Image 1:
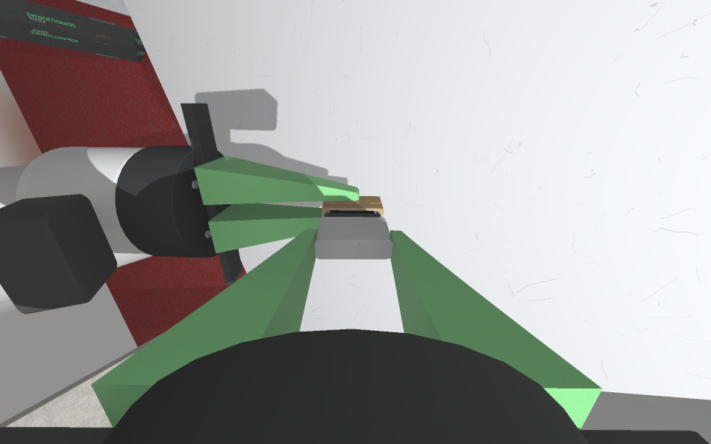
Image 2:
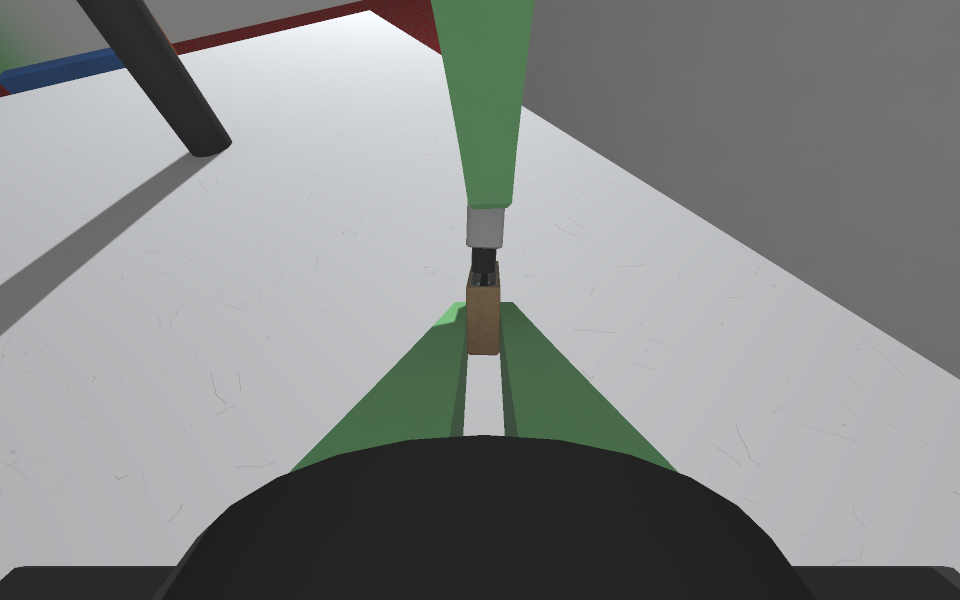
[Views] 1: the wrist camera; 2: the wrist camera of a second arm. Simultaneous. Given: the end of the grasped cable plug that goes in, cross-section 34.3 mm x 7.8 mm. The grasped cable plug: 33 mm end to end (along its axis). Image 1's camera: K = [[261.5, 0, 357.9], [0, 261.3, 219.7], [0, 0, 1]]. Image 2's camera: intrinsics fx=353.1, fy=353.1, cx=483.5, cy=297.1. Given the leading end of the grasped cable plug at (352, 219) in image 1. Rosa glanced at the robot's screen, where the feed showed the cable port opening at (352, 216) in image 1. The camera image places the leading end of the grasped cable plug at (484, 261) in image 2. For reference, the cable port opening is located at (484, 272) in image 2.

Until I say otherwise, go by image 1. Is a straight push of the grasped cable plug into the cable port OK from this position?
Not yet. Tilt the grasped cable plug's rear end 3° nearer to the camera, pivoting on its leading end. Then slide it straight in.
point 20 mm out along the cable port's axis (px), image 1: (352, 231)
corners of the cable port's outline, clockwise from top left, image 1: (324, 210), (381, 210), (380, 223), (324, 222)
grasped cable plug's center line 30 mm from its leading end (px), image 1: (353, 246)
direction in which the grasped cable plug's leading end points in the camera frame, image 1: [-0.04, -0.45, 0.89]
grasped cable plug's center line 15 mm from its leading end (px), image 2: (486, 219)
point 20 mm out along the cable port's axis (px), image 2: (484, 215)
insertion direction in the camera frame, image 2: [0.00, 0.94, 0.33]
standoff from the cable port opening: 3.8 mm
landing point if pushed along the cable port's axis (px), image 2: (484, 272)
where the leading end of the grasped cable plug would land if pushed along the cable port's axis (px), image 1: (352, 216)
